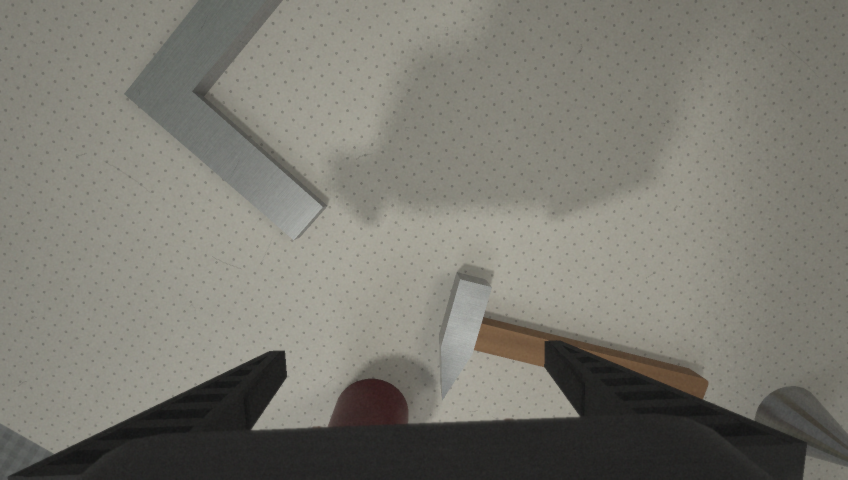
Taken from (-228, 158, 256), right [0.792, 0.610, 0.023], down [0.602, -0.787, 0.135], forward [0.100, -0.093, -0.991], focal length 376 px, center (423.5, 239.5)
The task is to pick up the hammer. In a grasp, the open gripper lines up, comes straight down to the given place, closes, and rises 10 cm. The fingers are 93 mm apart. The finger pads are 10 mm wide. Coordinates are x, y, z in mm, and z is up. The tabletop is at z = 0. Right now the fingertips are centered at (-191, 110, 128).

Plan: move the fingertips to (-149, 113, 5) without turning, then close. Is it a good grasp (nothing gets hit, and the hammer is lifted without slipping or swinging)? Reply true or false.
true

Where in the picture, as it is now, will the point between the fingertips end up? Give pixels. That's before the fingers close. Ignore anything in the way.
(466, 309)

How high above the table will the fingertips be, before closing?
5 mm
